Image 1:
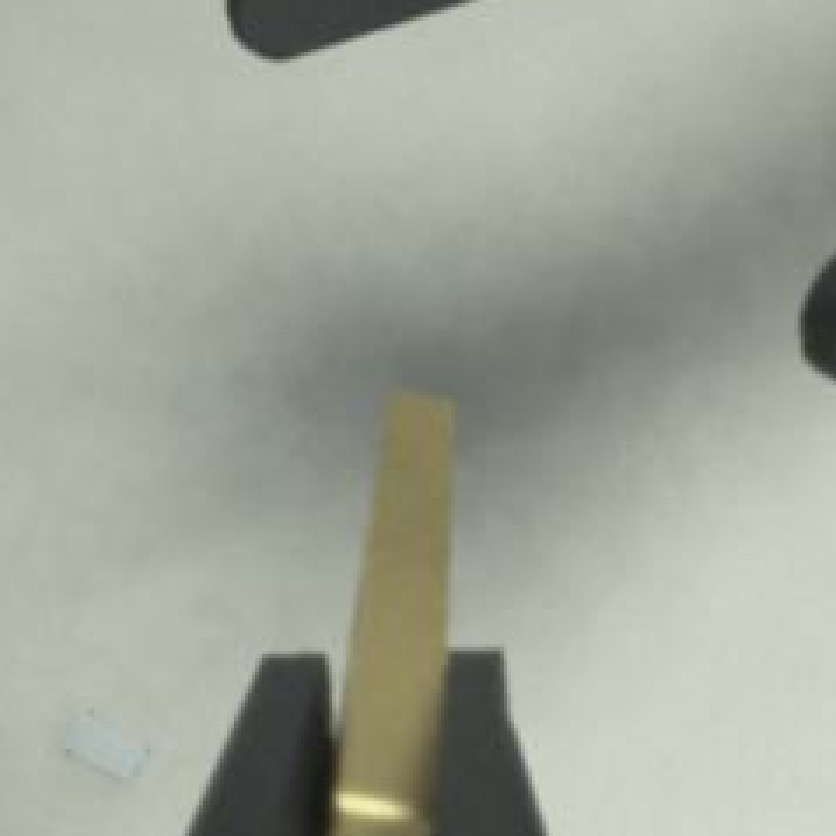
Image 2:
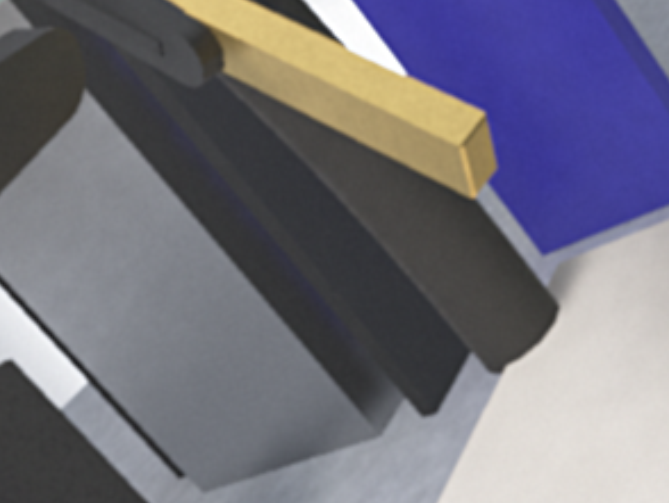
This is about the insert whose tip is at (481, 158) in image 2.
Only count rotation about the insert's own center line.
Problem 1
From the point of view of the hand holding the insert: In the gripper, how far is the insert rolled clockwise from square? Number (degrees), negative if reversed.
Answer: +13.8
